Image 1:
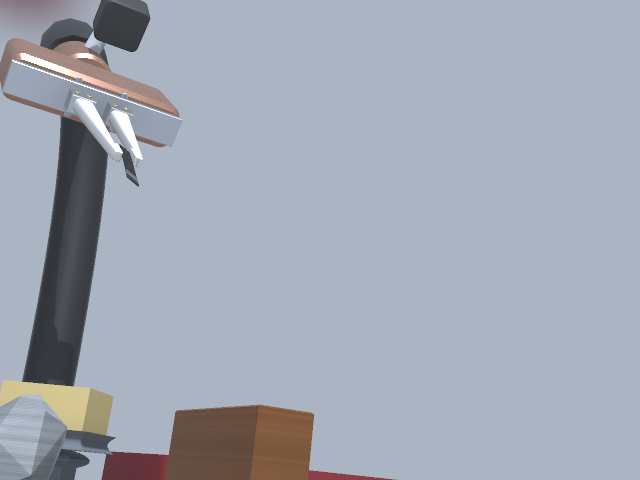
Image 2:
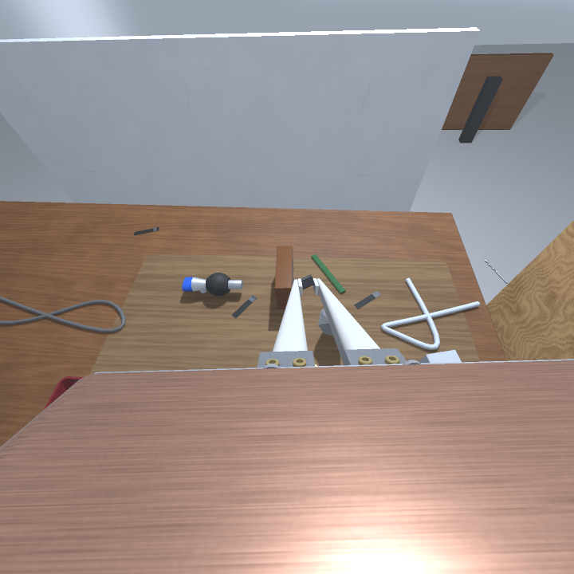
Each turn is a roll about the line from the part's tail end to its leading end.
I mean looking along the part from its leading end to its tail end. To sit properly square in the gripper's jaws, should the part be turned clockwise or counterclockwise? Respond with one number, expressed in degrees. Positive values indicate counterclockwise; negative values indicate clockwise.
23.9
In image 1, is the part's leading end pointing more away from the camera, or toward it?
Toward
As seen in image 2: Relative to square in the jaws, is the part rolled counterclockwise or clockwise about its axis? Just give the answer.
Counterclockwise
